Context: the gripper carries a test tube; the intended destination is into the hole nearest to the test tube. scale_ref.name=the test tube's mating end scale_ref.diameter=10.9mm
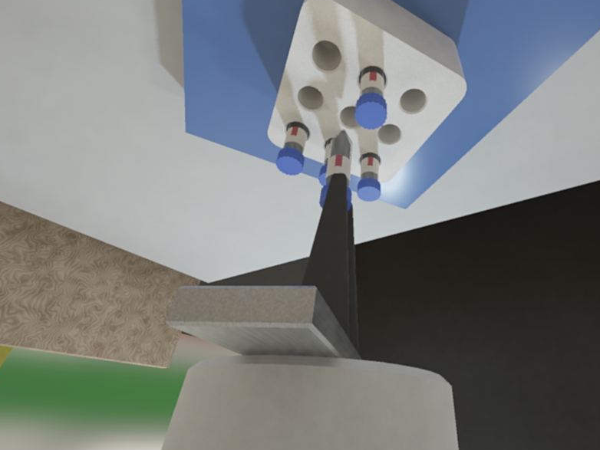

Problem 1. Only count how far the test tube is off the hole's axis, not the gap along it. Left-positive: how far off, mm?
3.9 mm

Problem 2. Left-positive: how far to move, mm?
-3.9 mm

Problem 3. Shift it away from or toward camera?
Toward

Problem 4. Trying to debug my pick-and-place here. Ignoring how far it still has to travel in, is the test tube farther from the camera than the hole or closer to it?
Farther
